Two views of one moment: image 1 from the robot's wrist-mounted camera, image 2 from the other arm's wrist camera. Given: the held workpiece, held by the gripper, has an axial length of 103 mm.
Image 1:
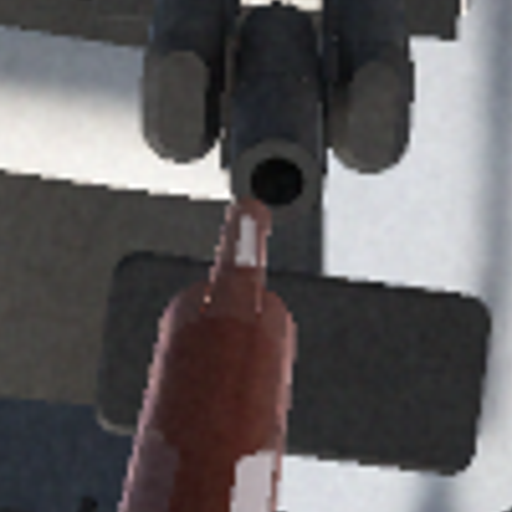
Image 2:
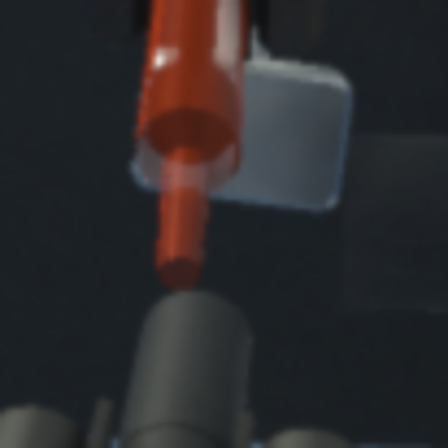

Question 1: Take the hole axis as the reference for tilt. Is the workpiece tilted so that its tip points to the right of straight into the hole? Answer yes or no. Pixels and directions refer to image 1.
yes

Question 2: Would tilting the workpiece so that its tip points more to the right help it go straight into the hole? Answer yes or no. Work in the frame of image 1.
no

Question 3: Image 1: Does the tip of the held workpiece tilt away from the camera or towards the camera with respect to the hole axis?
towards

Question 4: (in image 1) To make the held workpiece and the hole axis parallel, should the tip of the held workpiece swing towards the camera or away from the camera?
away

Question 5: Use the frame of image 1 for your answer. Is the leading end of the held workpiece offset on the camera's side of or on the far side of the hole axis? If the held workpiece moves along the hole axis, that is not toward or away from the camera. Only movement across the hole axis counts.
camera's side

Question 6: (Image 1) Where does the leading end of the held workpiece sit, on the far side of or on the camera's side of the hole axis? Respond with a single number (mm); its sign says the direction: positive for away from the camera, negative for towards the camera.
-1.1

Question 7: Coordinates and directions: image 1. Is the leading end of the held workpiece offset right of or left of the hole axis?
left

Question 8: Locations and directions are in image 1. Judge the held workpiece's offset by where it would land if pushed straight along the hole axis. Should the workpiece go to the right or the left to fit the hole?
It should go to the right.
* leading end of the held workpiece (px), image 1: [247, 217]
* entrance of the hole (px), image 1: [276, 182]
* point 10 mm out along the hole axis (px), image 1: [276, 220]
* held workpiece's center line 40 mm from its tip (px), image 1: [208, 455]
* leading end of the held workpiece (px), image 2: [178, 273]
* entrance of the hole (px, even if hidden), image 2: [197, 335]
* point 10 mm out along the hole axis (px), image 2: [206, 277]
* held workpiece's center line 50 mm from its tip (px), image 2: [198, 30]
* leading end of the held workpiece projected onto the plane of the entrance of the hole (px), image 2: [165, 342]
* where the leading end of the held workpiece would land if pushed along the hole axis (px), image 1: [249, 171]
